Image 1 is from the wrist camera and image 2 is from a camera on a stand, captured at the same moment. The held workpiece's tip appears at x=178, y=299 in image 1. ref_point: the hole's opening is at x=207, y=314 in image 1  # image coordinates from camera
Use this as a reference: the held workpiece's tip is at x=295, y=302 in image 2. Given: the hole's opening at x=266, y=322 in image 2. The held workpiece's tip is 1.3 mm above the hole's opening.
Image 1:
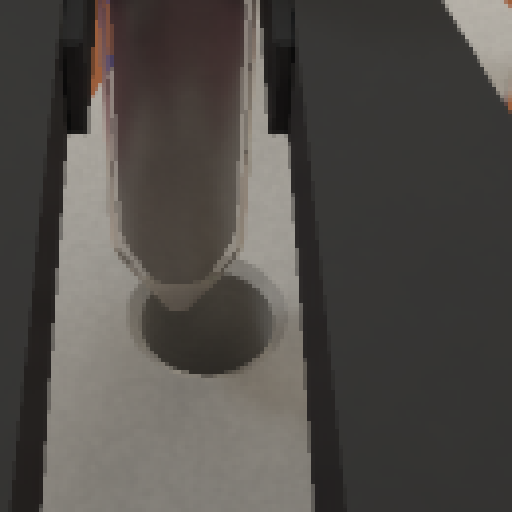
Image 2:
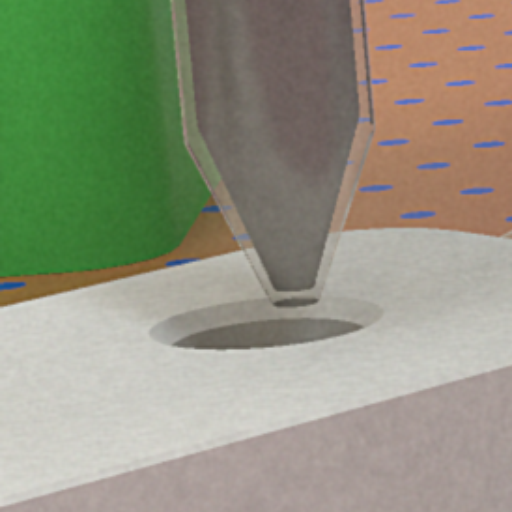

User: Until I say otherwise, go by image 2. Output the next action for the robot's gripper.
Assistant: Shift the held workpiece 1.6 mm left and 1.7 mm to the far side. Then push it straight in.
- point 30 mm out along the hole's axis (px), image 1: x=213, y=43
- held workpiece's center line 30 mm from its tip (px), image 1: x=178, y=27
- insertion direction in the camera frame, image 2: [0.06, 0.96, 0.27]
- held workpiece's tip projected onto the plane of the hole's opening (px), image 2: x=297, y=326
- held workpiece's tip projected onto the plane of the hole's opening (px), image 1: x=178, y=308
